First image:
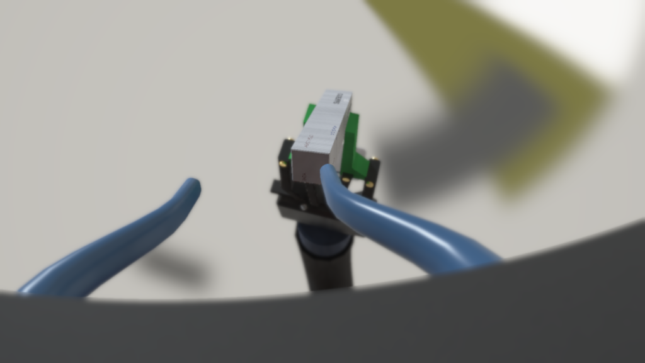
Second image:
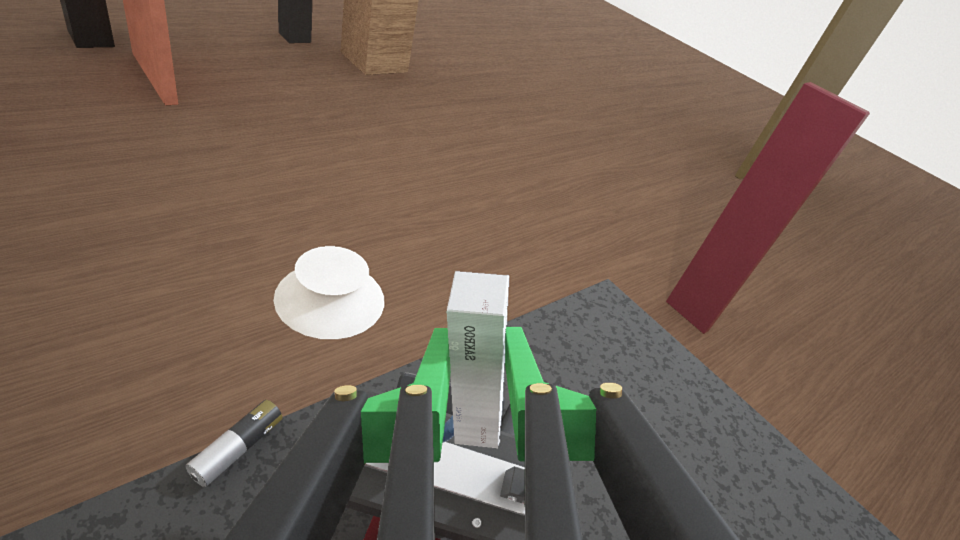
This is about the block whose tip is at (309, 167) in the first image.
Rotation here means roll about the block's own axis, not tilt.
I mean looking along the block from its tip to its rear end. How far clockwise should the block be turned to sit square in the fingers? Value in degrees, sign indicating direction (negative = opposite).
7
